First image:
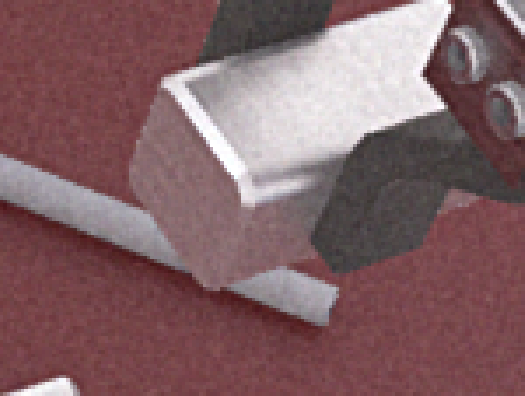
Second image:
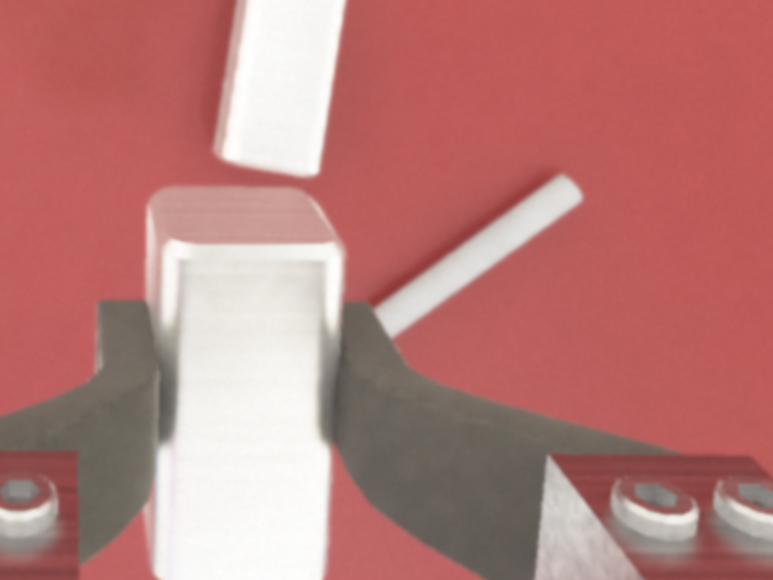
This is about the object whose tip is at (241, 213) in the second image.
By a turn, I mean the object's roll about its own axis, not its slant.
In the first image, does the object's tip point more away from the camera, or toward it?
toward
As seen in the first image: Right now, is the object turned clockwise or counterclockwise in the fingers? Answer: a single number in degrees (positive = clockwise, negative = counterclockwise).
0
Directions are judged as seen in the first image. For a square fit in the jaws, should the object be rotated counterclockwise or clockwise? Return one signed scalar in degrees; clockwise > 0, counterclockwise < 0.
0
